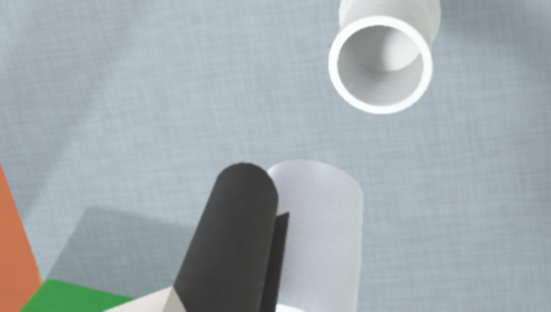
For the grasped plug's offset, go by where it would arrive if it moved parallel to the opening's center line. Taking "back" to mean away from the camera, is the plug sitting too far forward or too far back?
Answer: too far back
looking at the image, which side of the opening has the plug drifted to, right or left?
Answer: left
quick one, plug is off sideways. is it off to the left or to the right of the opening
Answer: to the left
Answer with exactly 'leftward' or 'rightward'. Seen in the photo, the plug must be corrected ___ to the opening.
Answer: rightward
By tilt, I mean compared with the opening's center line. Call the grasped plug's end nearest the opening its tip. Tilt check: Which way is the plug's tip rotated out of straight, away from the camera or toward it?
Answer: The tip is rotated 26° toward the camera.
